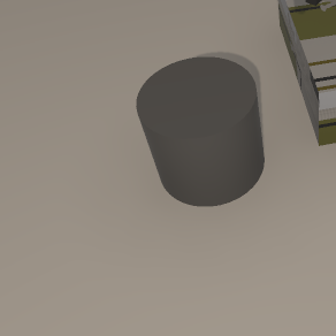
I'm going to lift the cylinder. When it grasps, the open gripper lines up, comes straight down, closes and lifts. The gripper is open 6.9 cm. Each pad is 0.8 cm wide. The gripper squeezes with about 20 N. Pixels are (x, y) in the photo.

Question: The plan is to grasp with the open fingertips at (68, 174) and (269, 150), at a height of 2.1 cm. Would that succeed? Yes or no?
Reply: No
